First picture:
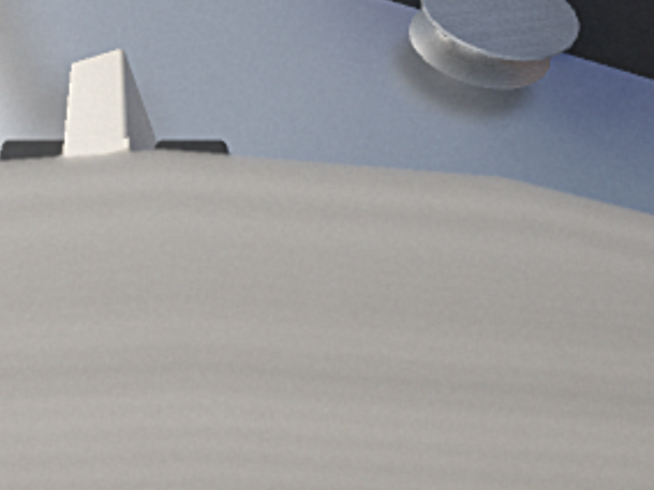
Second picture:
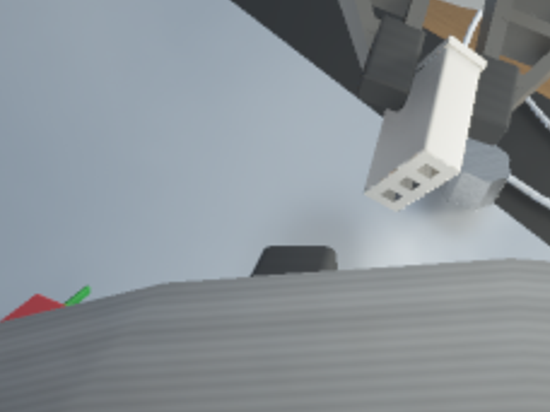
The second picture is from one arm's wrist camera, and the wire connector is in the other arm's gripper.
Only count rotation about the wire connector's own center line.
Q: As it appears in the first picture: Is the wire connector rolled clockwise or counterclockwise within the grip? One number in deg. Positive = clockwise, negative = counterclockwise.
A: -19.0
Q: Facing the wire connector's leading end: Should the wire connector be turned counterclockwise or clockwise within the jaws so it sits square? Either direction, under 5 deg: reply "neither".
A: Counterclockwise
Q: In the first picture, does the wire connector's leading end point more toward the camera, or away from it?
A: Away
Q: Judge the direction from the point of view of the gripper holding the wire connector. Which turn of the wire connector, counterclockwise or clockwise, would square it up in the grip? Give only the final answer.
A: Clockwise
